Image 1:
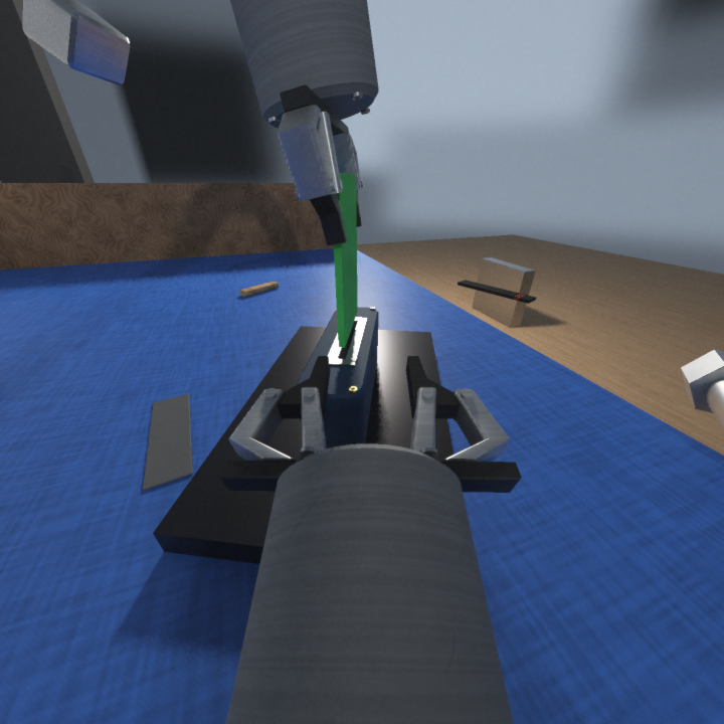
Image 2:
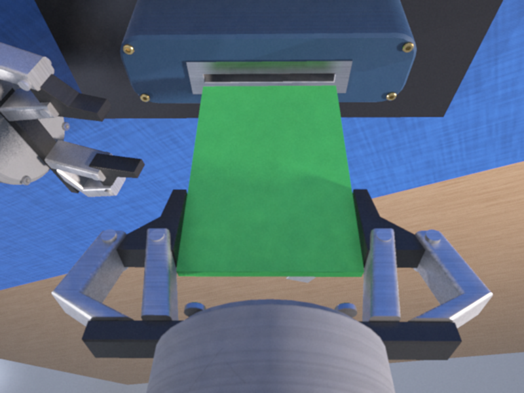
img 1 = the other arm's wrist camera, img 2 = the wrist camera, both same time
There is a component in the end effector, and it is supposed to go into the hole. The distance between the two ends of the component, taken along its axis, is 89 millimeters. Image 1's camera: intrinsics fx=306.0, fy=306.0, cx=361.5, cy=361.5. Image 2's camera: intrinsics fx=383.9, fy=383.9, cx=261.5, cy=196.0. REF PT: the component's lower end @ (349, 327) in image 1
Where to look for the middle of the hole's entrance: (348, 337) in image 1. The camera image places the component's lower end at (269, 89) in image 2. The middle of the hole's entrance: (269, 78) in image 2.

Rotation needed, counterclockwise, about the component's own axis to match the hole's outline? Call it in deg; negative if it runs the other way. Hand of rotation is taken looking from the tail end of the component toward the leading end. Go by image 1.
0
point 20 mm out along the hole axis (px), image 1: (348, 309)
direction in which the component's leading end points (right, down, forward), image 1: [0.00, 0.86, 0.51]
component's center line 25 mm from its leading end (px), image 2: (269, 129)
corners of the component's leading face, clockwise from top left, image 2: (203, 86), (336, 85), (334, 92), (204, 92)
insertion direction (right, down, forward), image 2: [0.01, -0.83, 0.56]
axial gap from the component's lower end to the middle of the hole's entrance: 7 mm
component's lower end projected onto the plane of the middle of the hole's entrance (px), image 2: (269, 78)
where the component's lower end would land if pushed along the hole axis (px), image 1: (349, 337)
